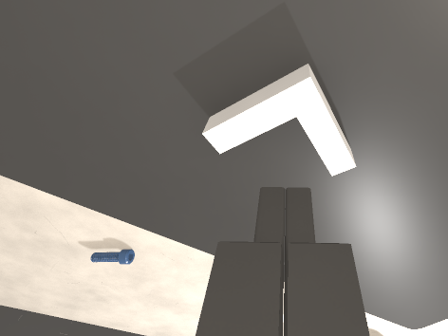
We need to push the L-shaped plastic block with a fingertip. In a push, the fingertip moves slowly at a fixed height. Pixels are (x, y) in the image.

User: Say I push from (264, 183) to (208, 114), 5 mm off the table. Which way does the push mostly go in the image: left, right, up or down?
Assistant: up

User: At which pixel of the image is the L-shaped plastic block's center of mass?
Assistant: (289, 121)

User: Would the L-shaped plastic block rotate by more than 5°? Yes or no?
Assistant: Yes
